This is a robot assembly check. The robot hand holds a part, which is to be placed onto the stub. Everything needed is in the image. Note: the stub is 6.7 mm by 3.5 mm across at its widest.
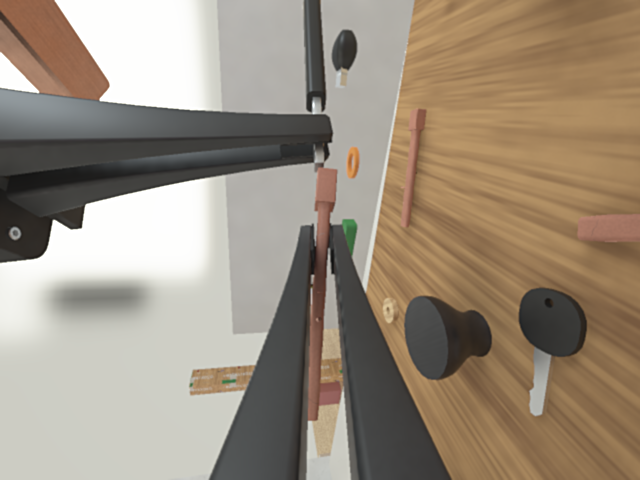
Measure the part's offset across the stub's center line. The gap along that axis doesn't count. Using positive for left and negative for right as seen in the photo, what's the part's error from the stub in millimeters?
-2.8 mm
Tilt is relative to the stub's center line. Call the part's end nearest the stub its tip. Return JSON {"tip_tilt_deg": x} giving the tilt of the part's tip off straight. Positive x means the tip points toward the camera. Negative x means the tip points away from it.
{"tip_tilt_deg": 5}
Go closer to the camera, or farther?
Closer.
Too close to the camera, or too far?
Too far.
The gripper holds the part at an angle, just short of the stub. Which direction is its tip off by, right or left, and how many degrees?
Right, 6 degrees
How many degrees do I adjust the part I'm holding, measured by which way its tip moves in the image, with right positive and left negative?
-6°
